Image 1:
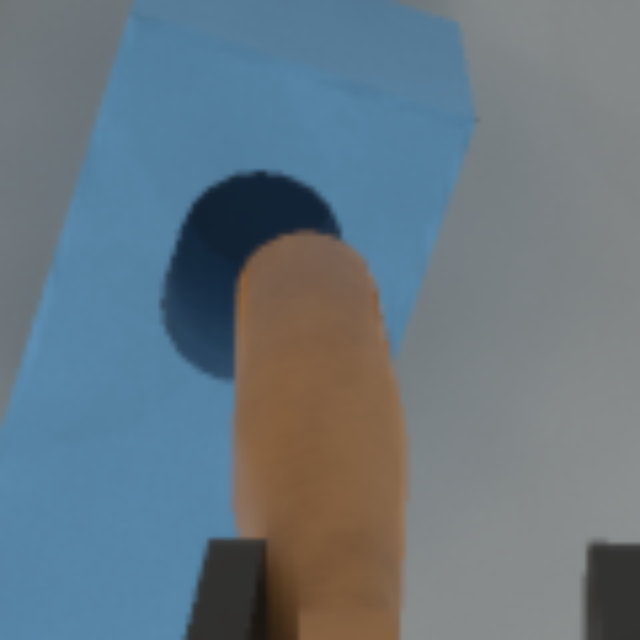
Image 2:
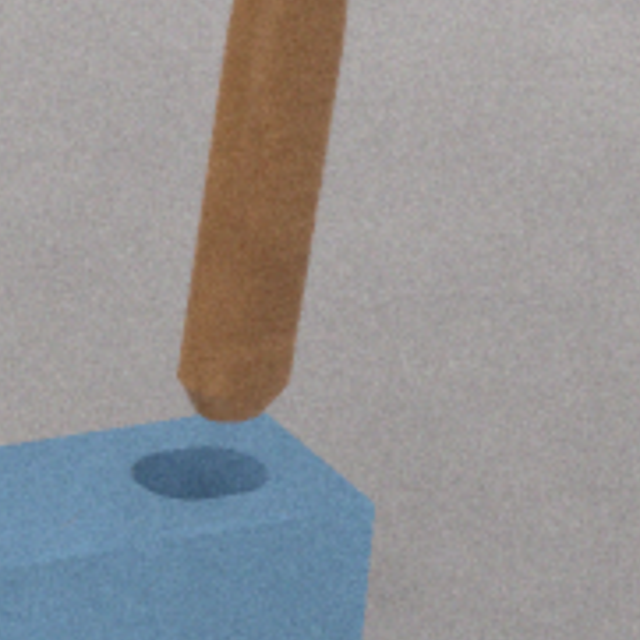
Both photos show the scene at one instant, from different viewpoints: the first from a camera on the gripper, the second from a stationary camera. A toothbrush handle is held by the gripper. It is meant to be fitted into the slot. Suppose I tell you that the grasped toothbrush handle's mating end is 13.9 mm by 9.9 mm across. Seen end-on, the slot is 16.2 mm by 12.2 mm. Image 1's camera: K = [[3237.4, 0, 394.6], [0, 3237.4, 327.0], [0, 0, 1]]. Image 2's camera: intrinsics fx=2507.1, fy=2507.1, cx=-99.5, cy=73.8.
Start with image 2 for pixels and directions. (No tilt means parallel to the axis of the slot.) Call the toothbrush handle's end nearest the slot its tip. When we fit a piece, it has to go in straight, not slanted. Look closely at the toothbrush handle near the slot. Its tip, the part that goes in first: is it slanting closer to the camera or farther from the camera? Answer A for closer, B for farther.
A
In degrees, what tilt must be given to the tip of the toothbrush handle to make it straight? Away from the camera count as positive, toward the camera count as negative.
+2°
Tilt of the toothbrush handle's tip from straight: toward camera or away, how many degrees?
Toward, 2°
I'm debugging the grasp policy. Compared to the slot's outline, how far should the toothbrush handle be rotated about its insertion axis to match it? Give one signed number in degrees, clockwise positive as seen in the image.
18°
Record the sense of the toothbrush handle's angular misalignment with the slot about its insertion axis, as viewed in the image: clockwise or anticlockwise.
anticlockwise
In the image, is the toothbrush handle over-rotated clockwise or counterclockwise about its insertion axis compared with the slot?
counterclockwise
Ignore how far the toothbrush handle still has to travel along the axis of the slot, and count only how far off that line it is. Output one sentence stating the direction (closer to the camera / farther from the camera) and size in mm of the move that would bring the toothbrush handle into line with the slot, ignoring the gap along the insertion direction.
Move it 3.1 mm farther from the camera.
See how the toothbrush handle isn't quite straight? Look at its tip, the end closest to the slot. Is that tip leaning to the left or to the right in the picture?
Left
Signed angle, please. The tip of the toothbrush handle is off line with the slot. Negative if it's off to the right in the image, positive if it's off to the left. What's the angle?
4°
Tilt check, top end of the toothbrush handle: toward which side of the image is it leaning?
Right
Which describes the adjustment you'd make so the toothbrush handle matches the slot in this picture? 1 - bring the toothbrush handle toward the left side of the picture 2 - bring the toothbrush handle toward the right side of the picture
1
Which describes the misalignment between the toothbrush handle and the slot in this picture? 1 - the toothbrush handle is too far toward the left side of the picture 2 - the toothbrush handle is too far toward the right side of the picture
2
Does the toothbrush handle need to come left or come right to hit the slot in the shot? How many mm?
Left, 2.7 mm
